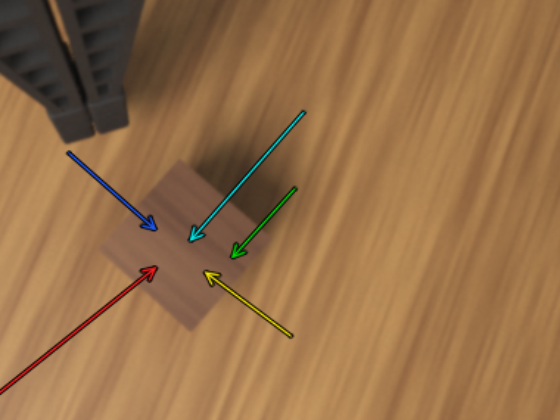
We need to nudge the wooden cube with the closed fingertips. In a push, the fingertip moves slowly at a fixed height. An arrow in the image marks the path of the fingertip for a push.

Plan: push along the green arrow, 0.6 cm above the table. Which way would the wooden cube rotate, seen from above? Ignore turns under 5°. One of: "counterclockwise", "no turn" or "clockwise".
clockwise
